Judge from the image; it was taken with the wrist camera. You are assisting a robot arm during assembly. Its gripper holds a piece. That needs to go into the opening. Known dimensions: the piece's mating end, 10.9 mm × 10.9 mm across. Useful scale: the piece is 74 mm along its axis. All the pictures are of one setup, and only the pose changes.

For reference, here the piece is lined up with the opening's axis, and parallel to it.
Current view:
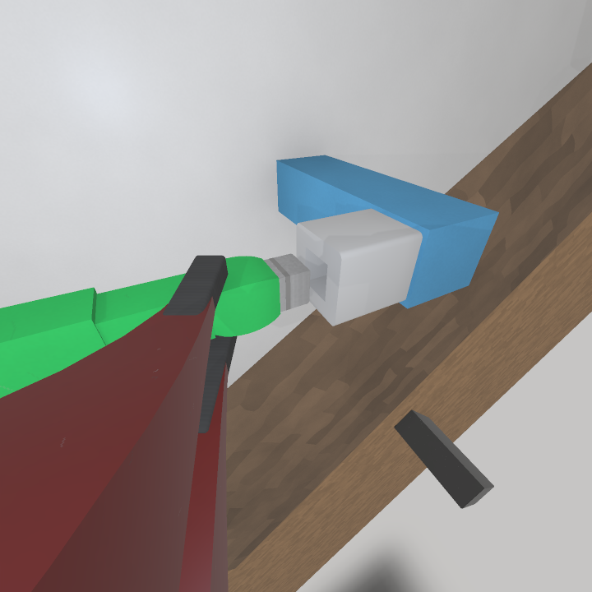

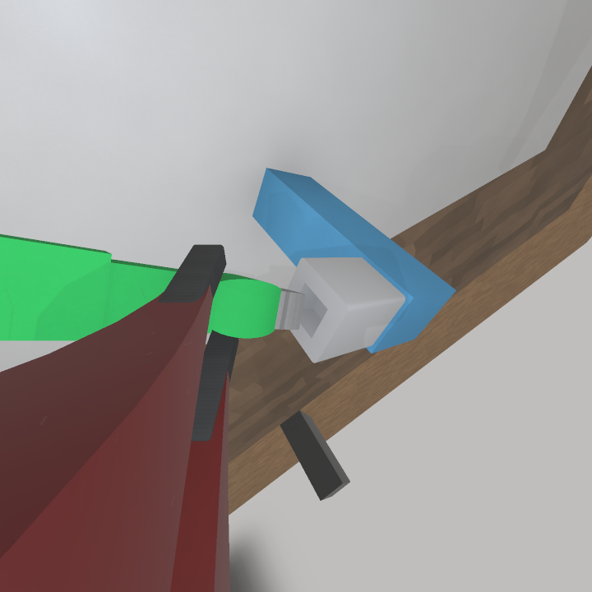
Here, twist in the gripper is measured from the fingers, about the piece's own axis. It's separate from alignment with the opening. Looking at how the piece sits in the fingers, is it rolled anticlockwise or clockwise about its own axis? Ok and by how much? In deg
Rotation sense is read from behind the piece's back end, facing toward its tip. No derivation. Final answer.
anticlockwise, 21°
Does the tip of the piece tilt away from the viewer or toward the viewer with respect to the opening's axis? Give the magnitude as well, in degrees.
away, 2°
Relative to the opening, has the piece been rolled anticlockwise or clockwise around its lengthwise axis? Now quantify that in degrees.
anticlockwise, 31°
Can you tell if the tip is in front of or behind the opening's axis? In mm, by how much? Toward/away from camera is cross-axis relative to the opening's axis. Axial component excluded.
behind, 4.0 mm
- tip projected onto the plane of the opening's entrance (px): (299, 307)

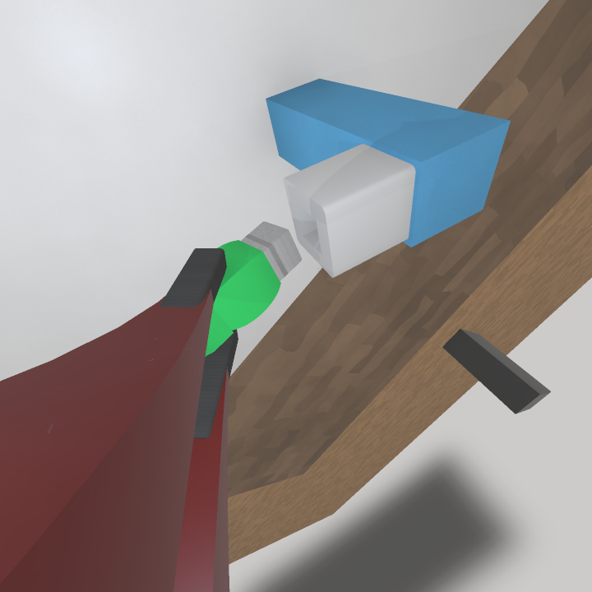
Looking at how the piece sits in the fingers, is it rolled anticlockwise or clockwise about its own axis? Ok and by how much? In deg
anticlockwise, 5°
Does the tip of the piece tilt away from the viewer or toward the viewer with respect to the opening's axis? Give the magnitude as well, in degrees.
away, 10°
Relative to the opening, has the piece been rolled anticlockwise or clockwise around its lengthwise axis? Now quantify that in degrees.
anticlockwise, 6°
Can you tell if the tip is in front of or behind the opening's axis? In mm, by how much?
in front, 2.2 mm
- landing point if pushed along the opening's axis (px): (310, 227)

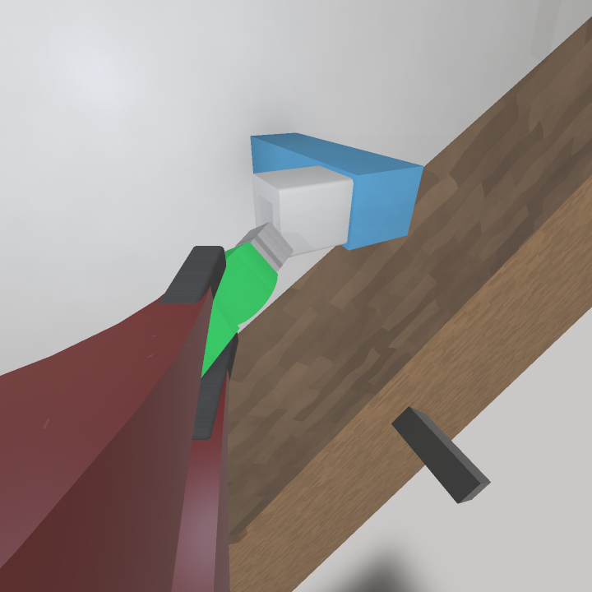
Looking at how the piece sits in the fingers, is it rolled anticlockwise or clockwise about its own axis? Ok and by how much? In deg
anticlockwise, 32°
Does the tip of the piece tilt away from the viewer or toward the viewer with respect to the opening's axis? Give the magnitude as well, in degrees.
away, 19°
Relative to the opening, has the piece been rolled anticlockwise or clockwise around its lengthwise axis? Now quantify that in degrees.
anticlockwise, 27°
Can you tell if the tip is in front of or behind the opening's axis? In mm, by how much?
in front, 17.7 mm
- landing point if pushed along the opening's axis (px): (290, 235)

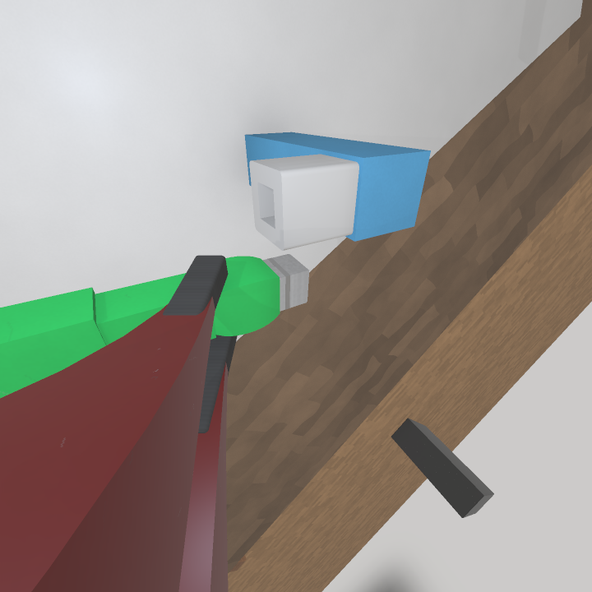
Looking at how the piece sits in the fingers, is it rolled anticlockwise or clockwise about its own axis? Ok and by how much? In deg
0°
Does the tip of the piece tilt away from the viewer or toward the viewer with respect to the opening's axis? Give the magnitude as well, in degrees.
away, 1°
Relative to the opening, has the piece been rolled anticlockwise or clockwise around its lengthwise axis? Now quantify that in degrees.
clockwise, 3°
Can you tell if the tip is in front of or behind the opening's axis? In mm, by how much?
in front, 14.9 mm
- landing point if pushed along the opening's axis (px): (302, 276)

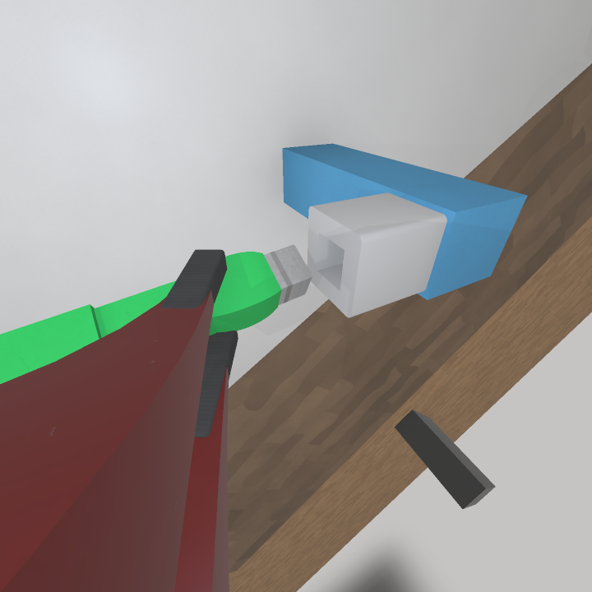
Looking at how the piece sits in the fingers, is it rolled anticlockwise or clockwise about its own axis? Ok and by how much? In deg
clockwise, 30°
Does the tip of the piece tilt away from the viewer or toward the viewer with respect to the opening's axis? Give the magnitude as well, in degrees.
toward, 4°
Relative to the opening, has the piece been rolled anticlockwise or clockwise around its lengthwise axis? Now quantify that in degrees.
clockwise, 30°
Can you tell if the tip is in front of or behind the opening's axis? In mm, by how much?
behind, 6.1 mm
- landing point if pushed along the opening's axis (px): (319, 265)

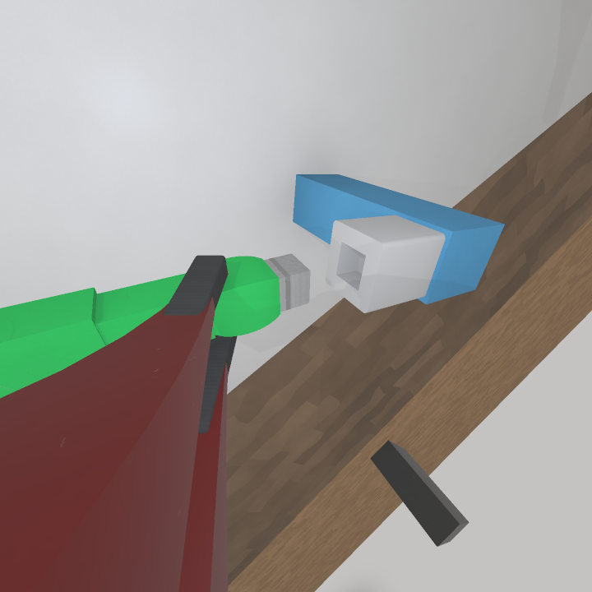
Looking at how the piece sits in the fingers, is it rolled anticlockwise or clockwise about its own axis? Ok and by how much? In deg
0°
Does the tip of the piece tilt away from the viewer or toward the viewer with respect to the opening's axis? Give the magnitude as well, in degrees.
toward, 5°
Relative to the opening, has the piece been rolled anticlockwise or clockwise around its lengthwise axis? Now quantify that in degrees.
clockwise, 2°
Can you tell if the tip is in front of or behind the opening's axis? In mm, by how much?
in front, 2.5 mm
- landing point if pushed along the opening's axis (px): (355, 267)

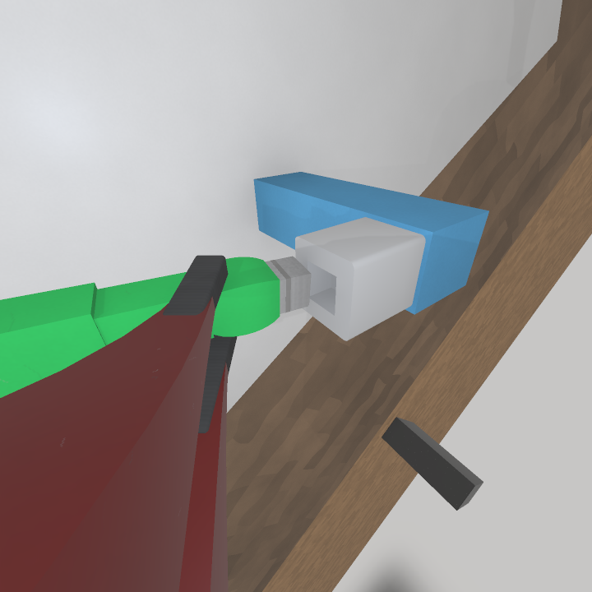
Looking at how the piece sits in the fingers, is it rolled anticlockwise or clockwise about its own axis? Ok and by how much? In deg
0°
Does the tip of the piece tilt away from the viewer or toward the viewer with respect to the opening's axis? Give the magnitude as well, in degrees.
toward, 6°
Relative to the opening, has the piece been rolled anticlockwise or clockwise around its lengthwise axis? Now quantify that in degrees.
clockwise, 4°
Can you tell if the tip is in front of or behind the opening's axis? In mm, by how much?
behind, 4.6 mm
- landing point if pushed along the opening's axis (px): (307, 278)
